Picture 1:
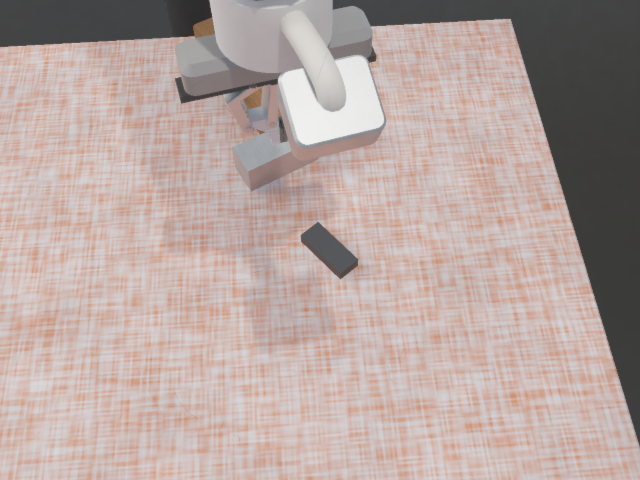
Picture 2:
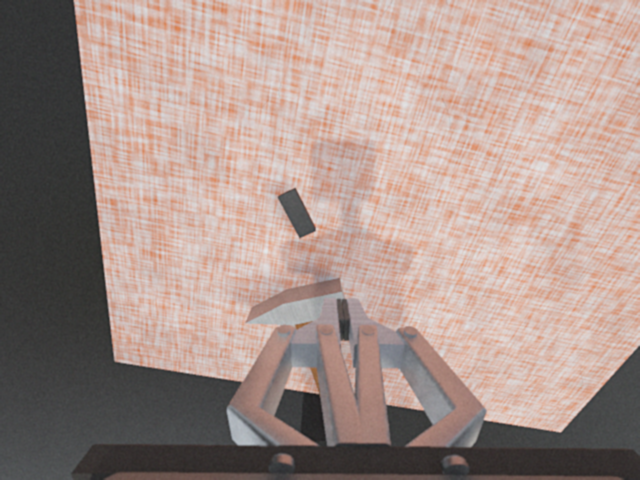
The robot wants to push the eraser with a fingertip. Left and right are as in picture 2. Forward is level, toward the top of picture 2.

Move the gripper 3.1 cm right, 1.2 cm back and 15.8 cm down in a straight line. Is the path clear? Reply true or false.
true
